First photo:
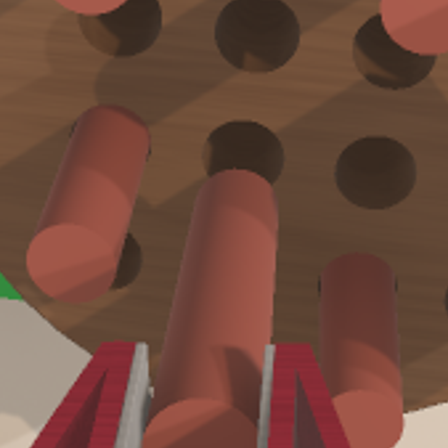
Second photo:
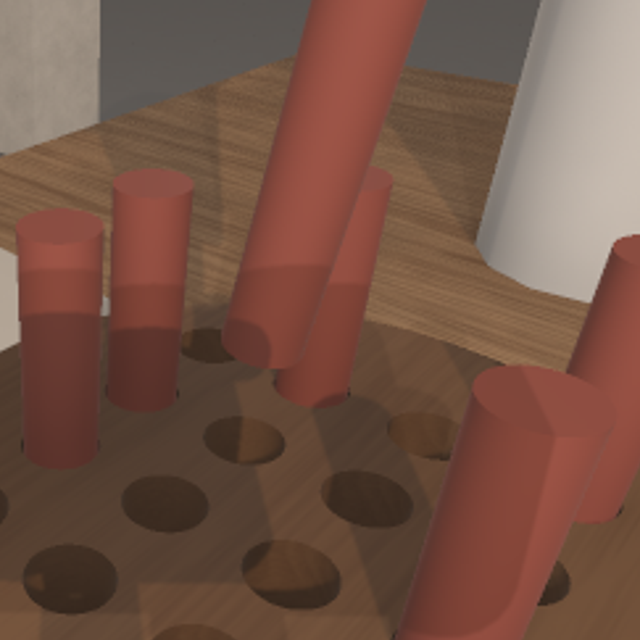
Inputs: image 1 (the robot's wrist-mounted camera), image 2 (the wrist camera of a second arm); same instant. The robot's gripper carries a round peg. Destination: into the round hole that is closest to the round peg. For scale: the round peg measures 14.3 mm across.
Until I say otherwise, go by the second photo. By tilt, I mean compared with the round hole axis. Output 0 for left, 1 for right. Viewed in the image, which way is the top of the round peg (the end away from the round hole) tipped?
1
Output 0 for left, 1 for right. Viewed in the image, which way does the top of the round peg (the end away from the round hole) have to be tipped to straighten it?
0
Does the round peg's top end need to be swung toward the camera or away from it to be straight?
The top end needs to be swung away from the camera.
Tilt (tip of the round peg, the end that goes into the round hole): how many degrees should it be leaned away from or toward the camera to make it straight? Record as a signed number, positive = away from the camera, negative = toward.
-4°
